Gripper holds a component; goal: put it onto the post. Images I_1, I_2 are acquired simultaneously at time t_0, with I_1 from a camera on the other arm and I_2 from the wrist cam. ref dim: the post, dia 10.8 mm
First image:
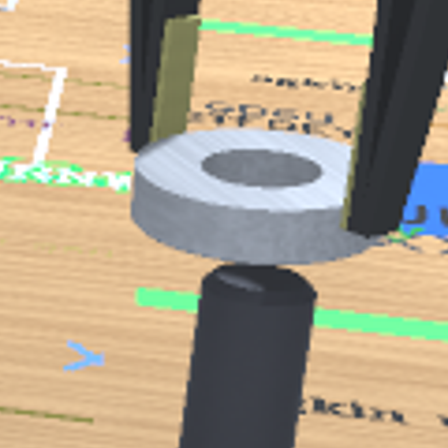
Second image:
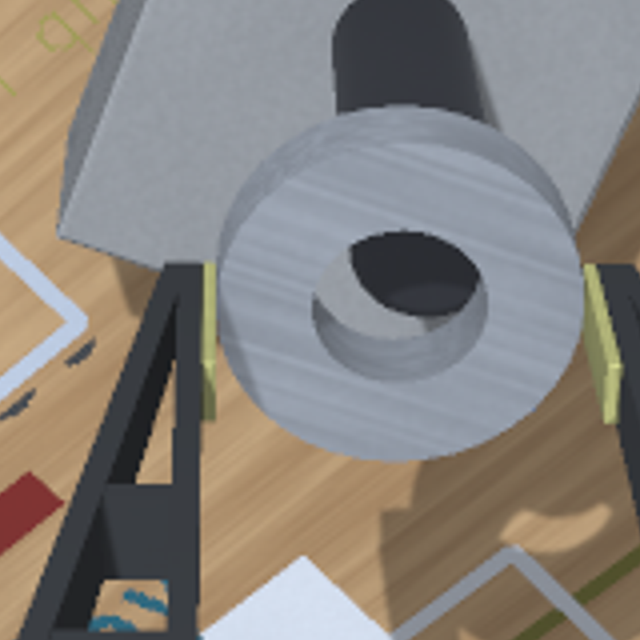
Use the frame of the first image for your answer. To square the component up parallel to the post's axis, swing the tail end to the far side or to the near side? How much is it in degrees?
3° to the far side
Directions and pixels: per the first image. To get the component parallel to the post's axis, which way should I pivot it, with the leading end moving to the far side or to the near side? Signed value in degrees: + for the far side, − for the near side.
-3
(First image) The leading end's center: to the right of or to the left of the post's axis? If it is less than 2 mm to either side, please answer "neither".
neither
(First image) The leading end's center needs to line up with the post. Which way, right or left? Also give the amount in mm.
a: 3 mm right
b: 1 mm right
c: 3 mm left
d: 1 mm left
b
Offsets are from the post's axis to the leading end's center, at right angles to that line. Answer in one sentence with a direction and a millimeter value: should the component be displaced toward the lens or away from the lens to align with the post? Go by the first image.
It should be displaced 3 mm toward the lens.
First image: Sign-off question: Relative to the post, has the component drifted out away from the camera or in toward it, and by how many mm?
Out away from the camera, 3 mm
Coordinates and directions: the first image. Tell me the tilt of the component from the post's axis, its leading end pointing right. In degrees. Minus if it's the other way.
2
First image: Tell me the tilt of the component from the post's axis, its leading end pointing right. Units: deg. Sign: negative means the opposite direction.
2
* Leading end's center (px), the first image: (256, 222)
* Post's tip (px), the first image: (260, 276)
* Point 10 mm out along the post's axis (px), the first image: (275, 176)
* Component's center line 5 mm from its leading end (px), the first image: (261, 173)
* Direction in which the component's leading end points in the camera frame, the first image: [0.01, 0.92, 0.40]
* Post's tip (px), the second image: (429, 253)
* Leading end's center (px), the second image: (396, 265)
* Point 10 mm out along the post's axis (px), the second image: (439, 320)
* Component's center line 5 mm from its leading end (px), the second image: (399, 303)
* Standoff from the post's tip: 4 mm
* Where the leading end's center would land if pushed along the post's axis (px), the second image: (392, 236)
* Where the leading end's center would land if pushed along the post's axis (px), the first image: (249, 266)
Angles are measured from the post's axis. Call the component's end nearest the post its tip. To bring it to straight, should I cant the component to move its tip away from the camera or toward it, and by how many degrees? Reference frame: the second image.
Tip away from the camera, 4°
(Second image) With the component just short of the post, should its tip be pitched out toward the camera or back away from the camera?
Back away from the camera
